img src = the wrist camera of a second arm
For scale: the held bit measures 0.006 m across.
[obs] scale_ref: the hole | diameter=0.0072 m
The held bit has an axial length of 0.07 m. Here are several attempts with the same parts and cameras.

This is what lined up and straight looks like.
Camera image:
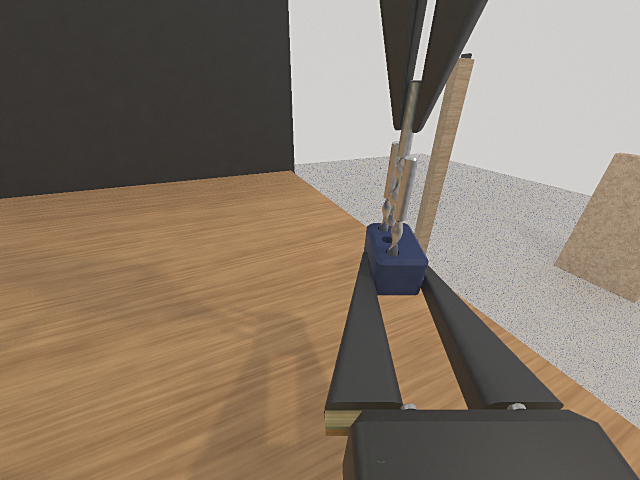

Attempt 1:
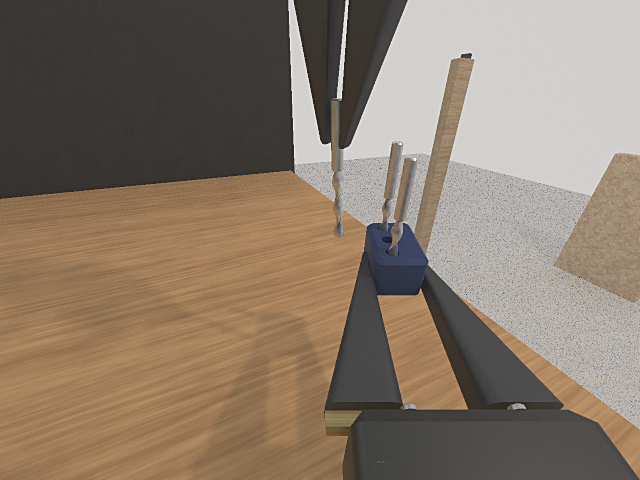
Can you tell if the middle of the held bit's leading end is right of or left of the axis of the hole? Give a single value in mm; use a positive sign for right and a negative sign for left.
-29

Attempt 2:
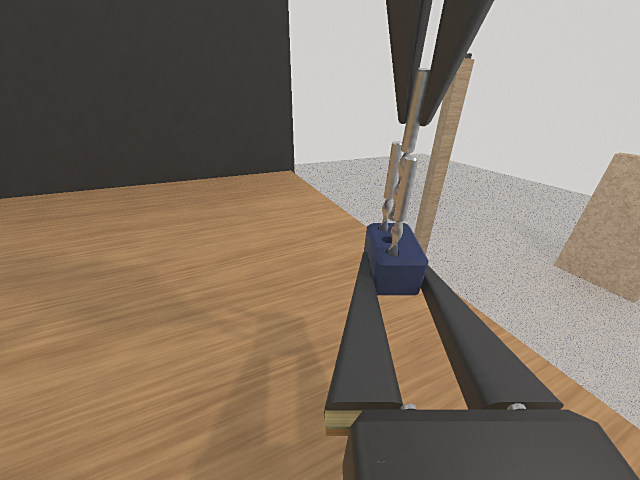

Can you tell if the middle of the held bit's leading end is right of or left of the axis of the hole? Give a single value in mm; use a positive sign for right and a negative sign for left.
+1

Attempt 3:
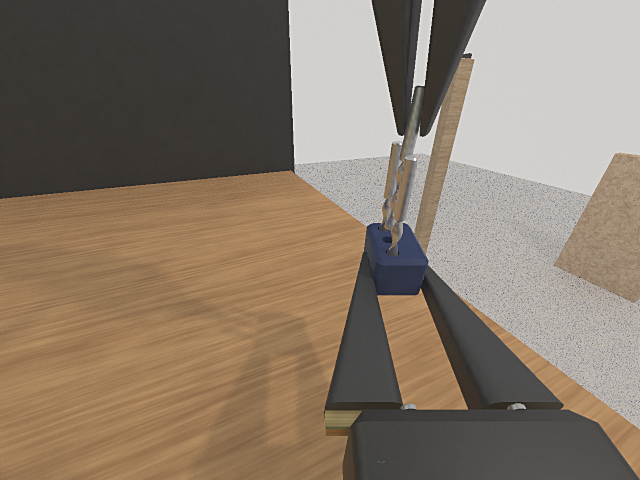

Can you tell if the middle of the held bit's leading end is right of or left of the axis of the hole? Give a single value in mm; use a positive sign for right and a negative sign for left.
0

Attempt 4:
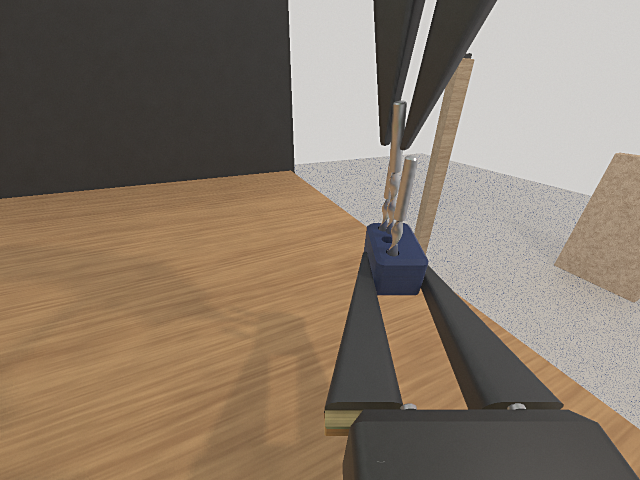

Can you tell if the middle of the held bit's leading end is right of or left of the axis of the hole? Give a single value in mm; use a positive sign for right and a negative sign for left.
+1
